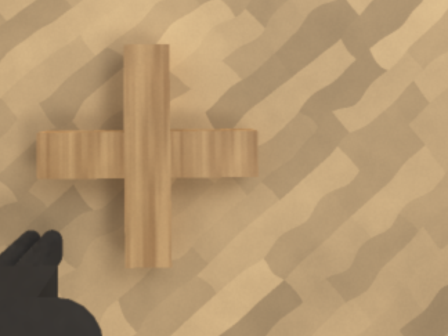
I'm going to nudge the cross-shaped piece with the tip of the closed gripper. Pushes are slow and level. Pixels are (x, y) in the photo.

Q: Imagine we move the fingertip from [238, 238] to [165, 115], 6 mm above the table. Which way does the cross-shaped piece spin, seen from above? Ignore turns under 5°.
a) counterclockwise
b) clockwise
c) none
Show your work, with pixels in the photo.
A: In the photo, it goes mostly up.
The center of mass is at [148, 152].
The push's line passes right of the center of mass.
Pushing up, right of the center of mass, turns it counterclockwise.
Answer: a
